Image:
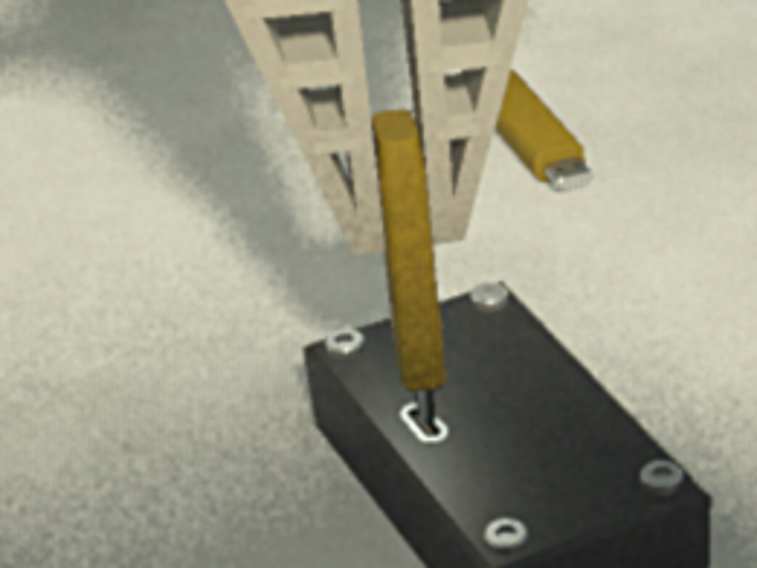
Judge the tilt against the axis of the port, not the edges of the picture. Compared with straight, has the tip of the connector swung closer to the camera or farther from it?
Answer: closer
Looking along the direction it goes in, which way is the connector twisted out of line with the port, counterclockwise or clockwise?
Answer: It's twisted 17.8° clockwise out of line.
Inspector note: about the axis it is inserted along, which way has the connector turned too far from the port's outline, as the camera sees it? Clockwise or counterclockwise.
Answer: clockwise
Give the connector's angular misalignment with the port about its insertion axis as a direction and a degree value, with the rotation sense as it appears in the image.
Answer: clockwise 17.8 deg
